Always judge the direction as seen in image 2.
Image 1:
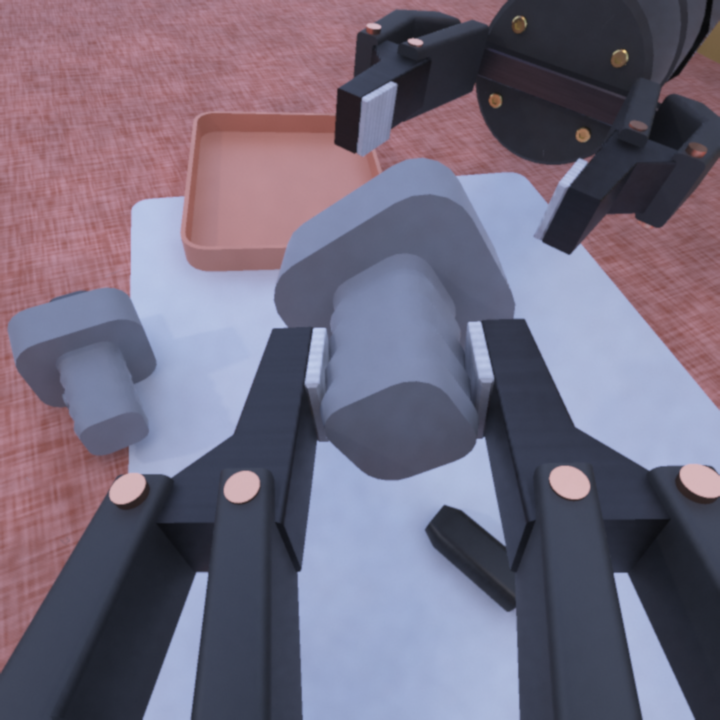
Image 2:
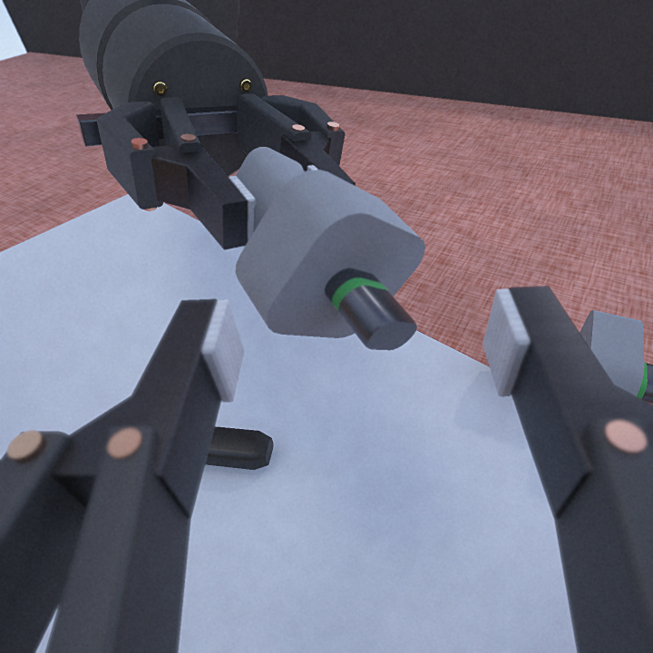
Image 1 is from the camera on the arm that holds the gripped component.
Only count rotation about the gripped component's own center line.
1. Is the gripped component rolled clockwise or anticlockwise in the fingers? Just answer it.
clockwise
